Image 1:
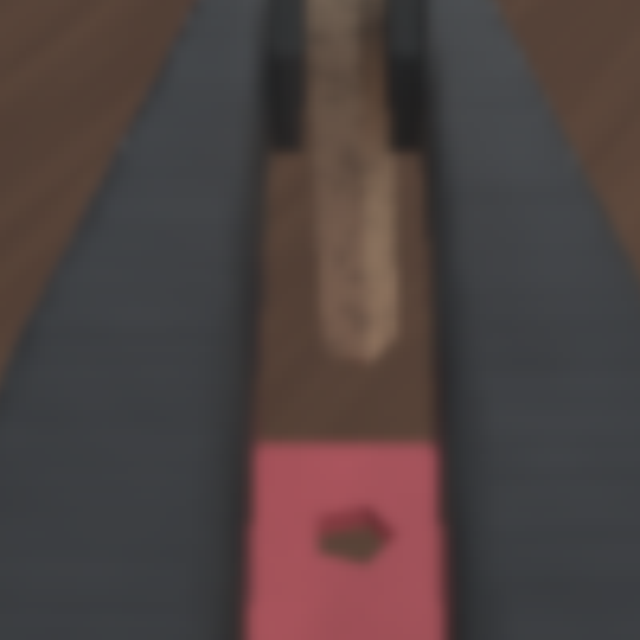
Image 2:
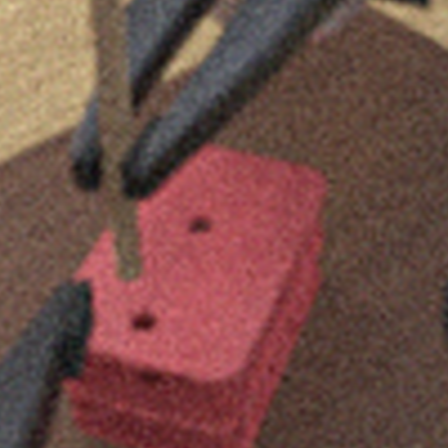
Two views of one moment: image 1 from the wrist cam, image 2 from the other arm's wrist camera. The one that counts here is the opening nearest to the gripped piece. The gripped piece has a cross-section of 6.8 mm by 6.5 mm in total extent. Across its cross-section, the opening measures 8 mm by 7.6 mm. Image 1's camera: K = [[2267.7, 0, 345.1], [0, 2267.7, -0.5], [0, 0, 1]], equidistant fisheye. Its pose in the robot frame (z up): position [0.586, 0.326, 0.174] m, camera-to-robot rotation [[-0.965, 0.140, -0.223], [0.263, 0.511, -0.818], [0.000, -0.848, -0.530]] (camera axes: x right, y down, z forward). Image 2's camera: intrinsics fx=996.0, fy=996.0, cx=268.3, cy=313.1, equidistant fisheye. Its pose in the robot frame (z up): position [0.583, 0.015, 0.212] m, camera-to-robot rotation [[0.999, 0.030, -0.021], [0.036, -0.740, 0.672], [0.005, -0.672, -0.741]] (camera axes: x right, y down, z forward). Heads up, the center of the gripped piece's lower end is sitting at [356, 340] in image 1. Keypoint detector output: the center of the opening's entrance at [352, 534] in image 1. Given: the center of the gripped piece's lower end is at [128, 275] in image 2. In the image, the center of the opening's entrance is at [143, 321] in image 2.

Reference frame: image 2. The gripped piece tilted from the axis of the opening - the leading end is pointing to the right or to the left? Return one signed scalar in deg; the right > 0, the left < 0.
-1
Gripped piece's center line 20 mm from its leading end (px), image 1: [349, 156]
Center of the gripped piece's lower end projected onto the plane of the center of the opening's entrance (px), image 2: [136, 332]
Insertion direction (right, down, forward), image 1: [0.00, 0.85, 0.53]
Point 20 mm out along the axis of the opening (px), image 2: [136, 266]
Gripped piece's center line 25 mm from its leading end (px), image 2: [121, 197]
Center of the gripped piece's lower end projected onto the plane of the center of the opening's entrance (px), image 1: [355, 505]
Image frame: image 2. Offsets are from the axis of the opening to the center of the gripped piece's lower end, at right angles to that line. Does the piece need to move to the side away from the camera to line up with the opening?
Yes
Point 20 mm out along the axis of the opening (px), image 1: [353, 374]
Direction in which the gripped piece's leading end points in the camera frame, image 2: [-0.03, 0.66, 0.75]
